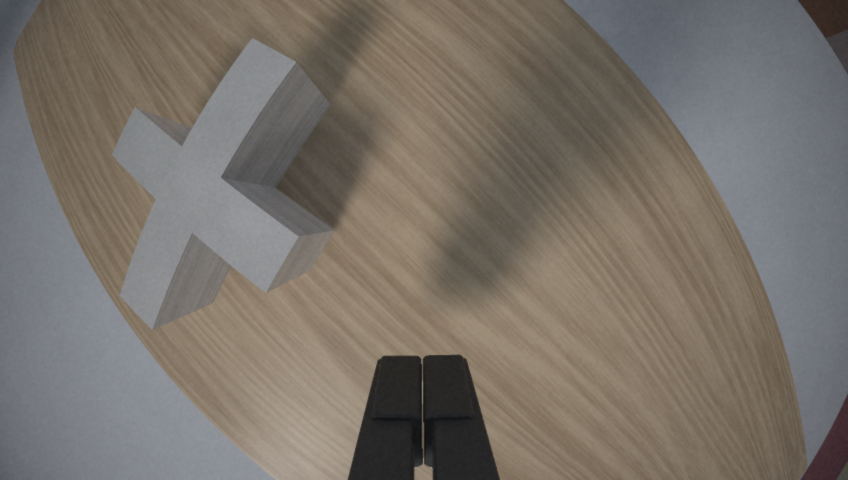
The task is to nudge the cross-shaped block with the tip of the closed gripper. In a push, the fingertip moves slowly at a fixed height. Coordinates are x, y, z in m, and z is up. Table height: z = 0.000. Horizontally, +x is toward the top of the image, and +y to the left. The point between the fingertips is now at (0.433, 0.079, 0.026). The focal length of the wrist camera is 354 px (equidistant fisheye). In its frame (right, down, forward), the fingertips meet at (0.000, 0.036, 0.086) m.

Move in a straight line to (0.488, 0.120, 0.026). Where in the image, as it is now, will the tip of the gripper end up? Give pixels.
(260, 168)

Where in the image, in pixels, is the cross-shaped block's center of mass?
(220, 192)

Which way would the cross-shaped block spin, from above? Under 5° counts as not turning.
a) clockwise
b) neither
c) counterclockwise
c
